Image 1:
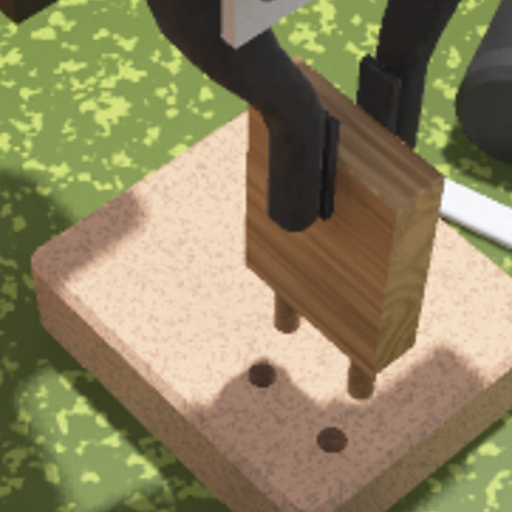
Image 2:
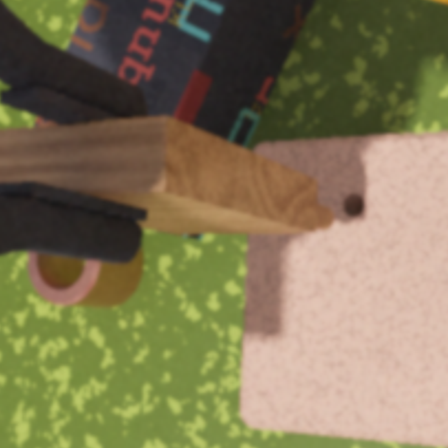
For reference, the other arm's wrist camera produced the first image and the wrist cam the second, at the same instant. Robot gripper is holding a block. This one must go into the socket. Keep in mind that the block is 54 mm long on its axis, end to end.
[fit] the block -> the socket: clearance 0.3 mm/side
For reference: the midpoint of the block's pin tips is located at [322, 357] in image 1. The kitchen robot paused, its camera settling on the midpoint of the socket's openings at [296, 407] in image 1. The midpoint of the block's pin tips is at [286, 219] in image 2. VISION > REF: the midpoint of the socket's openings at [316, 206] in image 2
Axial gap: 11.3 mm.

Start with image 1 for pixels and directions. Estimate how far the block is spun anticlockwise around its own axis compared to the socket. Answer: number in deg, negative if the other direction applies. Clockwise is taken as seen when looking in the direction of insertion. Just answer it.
0.0
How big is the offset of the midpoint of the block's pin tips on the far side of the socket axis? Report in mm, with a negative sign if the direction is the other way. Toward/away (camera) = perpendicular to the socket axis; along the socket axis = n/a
3
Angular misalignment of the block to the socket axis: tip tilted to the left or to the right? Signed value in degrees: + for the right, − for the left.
-0.4
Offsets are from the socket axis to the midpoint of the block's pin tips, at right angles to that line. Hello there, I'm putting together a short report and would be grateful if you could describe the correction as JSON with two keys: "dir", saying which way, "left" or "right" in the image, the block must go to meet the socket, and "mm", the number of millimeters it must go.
{"dir": "left", "mm": 4}
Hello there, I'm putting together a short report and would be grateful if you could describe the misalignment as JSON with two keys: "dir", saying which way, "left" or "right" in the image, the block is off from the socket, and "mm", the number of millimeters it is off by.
{"dir": "right", "mm": 4}
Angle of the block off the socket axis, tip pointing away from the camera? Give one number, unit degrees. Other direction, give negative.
-0.4
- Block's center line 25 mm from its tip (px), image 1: [332, 262]
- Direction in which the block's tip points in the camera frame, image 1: [-0.04, 0.49, 0.87]
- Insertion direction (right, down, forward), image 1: [-0.03, 0.48, 0.88]
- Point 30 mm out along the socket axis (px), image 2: [235, 176]
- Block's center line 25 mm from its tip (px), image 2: [209, 197]
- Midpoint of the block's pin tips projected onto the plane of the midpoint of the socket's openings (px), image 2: [312, 228]
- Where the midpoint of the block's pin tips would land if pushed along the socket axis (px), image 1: [319, 394]
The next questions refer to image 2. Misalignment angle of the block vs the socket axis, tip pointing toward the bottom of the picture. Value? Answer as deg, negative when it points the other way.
-0.5
